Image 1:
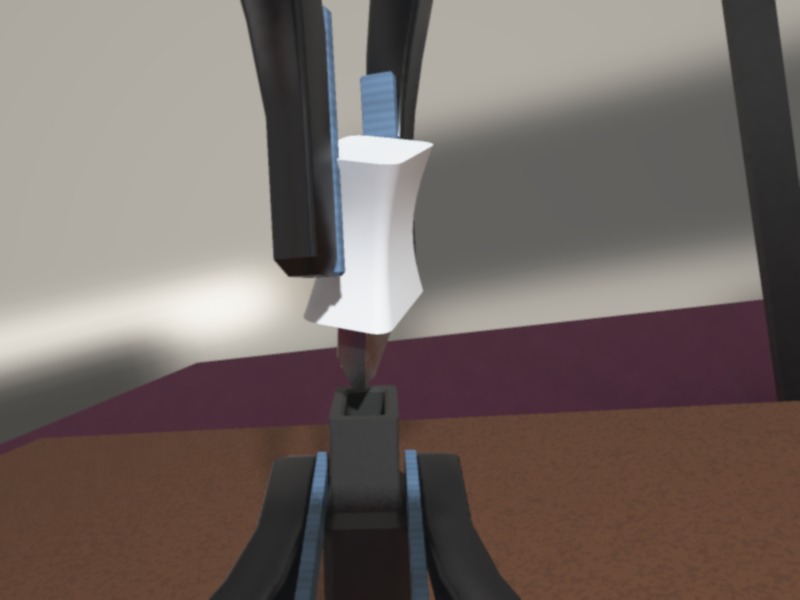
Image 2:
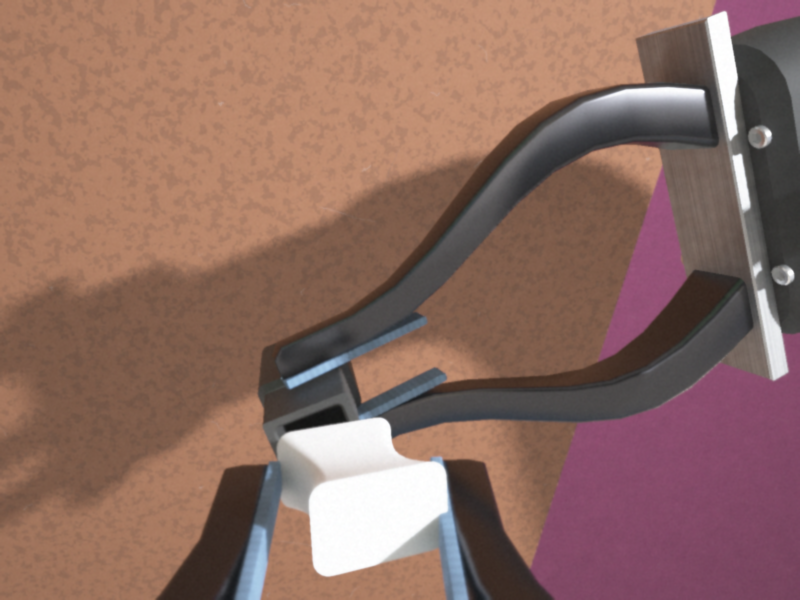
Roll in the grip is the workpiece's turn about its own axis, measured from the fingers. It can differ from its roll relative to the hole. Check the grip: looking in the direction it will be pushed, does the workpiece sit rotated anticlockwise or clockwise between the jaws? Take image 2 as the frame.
It sits rotated anticlockwise between the jaws.

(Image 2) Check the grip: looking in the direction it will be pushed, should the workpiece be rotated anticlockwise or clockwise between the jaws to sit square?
It should be rotated clockwise between the jaws.

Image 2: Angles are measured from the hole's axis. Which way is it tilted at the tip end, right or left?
left

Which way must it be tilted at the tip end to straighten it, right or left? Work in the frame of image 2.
right

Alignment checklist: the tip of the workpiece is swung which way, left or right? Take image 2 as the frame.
left

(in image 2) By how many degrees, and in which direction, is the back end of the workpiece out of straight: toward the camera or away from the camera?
7°, toward the camera

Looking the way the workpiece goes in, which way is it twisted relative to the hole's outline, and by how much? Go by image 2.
Clockwise, 19°

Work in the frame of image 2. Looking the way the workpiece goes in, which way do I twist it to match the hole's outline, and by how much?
Counterclockwise, 19°

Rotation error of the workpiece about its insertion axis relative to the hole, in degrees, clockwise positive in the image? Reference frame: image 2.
+19
